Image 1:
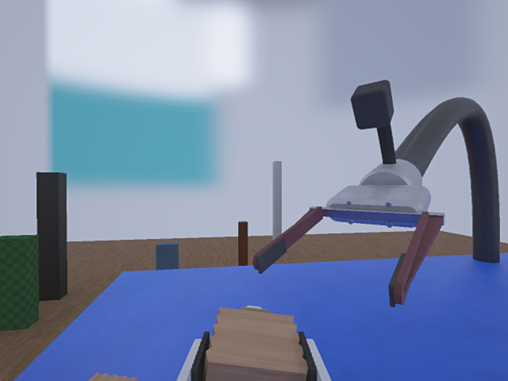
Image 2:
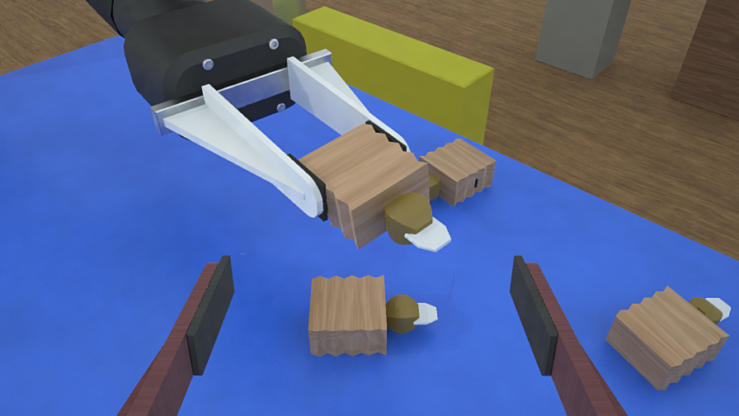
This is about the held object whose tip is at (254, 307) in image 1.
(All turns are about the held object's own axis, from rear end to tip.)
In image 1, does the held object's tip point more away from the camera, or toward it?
Away
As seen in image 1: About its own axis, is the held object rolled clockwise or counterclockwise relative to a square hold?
Clockwise
